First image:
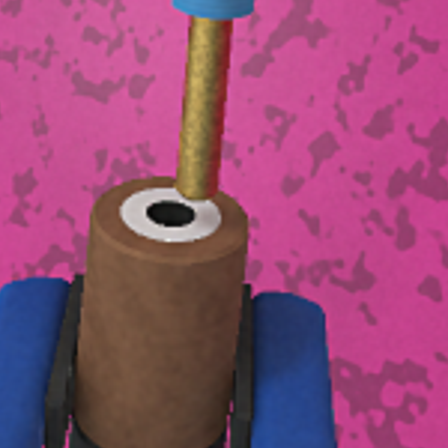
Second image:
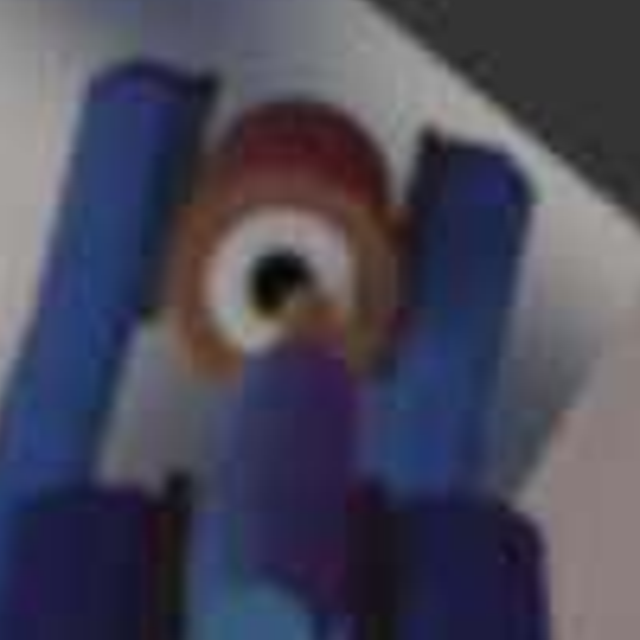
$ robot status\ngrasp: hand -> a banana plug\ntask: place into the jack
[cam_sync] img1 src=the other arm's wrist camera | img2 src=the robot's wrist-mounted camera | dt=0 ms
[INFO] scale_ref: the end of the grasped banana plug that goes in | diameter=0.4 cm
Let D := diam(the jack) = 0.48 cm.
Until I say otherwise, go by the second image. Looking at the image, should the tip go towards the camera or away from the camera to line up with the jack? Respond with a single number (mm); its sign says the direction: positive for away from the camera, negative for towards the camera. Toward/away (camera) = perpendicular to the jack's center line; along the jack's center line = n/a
-1.1

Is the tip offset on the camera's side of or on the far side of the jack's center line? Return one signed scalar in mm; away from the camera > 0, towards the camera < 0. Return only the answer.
+1.1

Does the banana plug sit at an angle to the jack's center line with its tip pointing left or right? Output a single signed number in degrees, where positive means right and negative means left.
+1

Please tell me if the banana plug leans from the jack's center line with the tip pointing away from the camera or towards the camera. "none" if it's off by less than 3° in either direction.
none
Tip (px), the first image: (196, 194)
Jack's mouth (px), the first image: (170, 214)
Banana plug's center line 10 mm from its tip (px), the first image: (205, 90)
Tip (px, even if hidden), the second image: (309, 318)
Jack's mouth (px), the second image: (281, 285)
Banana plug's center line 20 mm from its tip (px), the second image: (293, 418)
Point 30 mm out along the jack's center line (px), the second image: (256, 445)
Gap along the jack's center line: 2.6 mm
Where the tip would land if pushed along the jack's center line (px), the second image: (310, 306)
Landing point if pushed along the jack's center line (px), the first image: (193, 221)

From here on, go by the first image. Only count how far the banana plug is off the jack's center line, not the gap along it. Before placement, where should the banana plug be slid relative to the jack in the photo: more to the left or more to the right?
It should be slid more to the left.

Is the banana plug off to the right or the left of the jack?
It's off to the right.

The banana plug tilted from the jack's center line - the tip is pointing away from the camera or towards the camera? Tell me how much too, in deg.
1° towards
